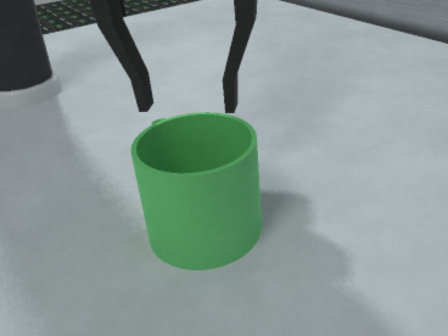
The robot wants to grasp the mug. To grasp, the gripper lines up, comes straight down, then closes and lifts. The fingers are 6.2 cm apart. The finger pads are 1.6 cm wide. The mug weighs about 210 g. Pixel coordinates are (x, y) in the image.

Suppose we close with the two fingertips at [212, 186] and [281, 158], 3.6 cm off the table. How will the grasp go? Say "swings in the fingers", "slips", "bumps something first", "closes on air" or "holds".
holds
